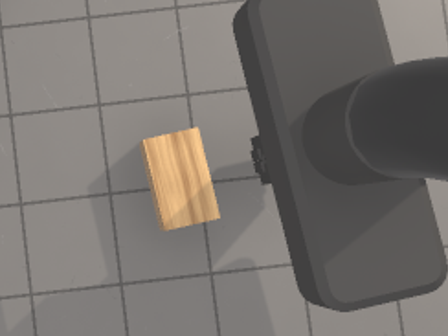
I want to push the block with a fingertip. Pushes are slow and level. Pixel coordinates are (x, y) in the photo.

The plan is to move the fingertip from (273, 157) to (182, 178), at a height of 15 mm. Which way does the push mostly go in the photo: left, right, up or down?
left

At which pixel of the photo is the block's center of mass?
(178, 179)

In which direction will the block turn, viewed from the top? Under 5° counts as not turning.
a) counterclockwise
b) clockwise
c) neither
c
